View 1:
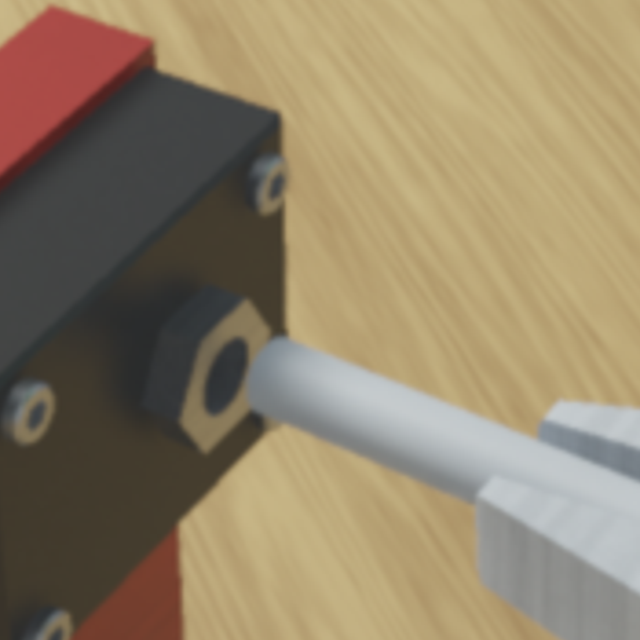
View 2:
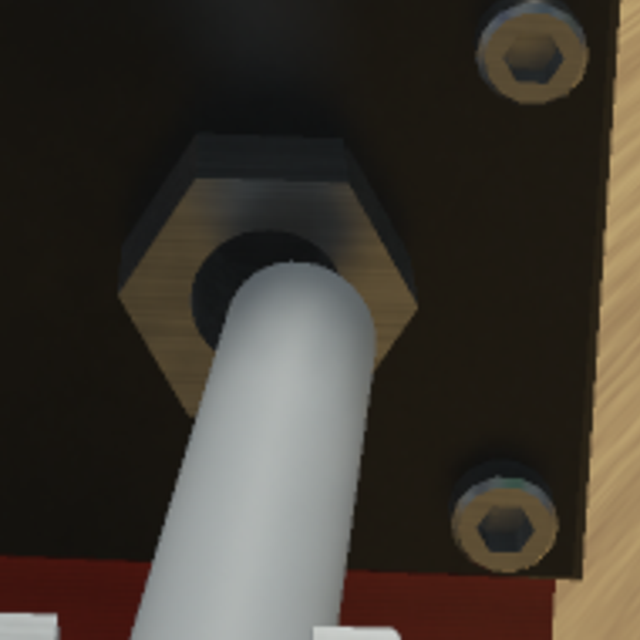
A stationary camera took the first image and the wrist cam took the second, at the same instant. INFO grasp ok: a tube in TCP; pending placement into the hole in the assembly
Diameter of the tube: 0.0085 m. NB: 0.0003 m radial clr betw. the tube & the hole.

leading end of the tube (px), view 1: (273, 375)
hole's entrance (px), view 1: (226, 376)
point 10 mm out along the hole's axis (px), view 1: (306, 408)
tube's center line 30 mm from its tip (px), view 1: (497, 470)
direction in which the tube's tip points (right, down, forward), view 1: [-0.71, -0.28, 0.65]
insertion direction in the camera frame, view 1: [-0.82, -0.31, 0.49]
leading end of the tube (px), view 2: (300, 336)
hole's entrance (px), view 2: (267, 301)
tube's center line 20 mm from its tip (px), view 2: (254, 545)
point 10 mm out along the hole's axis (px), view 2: (272, 411)
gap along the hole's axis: 4.9 mm
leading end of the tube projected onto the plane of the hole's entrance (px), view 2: (297, 285)
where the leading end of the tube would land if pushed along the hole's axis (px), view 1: (234, 360)

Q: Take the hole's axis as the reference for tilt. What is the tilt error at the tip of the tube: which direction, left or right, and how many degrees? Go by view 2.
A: Right, 8°

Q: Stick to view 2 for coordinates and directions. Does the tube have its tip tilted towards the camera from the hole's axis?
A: no

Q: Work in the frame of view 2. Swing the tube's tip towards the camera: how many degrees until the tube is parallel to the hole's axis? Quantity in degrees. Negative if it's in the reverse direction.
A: 8

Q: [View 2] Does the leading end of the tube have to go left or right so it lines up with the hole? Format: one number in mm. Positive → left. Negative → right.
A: 1.8

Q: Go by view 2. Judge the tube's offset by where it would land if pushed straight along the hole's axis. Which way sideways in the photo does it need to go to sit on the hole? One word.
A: left

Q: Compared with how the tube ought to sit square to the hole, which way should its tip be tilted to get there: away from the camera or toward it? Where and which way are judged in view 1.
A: Toward it
